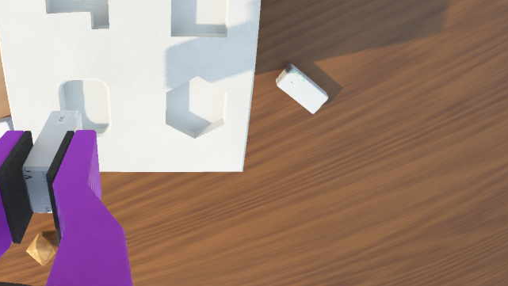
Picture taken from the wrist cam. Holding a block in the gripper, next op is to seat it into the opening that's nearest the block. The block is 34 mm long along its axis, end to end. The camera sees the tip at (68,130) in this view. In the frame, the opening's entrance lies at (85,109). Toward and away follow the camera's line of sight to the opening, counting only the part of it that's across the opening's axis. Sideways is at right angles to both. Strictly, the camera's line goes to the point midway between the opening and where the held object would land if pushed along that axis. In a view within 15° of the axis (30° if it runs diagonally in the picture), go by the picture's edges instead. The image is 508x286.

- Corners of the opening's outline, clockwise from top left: (59,81), (106,80), (110,135), (66,135)
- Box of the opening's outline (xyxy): [59, 80, 110, 135]
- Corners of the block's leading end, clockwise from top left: (53,111), (78,111), (83,148), (58,148)
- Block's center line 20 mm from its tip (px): (54,164)
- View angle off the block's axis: 32 deg
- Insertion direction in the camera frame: [0.00, -0.51, 0.86]
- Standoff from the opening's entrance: 21 mm
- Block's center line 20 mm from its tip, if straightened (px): (54,164)
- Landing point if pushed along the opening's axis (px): (79,103)
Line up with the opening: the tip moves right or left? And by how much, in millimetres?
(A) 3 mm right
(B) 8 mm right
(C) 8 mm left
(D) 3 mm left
A
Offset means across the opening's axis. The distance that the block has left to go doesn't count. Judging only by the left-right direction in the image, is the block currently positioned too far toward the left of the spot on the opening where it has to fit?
Yes
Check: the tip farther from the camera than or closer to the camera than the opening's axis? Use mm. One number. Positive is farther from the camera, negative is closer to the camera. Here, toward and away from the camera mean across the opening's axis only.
-1
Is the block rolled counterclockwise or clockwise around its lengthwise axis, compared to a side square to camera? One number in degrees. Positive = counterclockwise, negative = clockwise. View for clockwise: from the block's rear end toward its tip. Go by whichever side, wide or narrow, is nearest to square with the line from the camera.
26
